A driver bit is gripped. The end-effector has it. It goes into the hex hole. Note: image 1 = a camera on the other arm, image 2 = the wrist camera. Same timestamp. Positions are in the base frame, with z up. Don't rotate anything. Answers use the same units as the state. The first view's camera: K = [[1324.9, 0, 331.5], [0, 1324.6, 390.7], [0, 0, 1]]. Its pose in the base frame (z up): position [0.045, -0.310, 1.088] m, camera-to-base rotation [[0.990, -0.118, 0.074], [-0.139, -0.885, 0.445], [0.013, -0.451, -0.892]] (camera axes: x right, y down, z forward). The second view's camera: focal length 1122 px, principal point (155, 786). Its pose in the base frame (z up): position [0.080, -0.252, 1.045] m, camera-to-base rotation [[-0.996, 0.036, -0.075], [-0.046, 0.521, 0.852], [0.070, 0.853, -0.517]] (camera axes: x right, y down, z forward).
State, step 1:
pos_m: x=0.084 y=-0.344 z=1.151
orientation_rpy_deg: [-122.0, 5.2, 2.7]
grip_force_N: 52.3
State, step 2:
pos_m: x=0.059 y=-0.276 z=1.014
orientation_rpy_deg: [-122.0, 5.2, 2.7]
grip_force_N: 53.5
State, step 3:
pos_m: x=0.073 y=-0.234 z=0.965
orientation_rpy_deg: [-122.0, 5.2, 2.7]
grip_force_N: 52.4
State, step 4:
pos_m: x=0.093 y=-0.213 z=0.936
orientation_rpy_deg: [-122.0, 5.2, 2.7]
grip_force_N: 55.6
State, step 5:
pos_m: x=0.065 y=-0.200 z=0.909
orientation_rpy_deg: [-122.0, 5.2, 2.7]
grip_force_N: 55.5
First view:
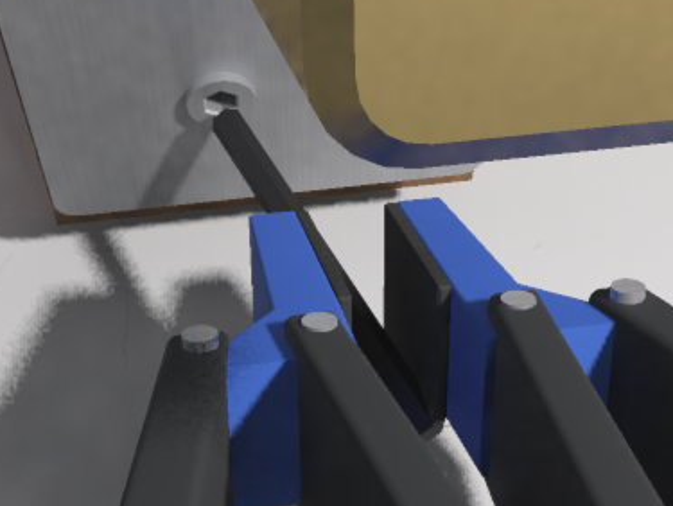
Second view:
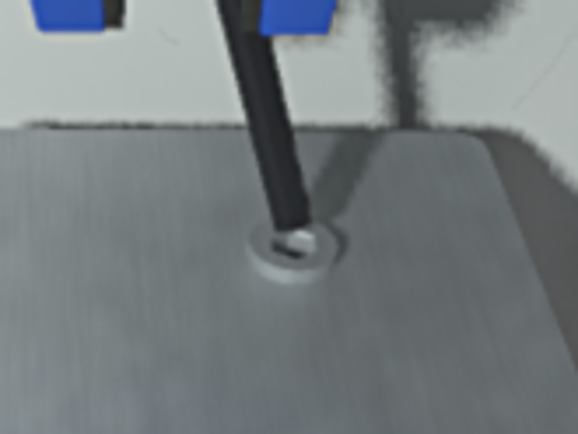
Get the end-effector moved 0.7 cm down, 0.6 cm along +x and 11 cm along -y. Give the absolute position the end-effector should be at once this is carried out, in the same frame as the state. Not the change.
x=0.071 y=-0.310 z=0.902
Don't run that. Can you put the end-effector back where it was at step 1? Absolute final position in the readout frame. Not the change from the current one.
x=0.084 y=-0.344 z=1.151
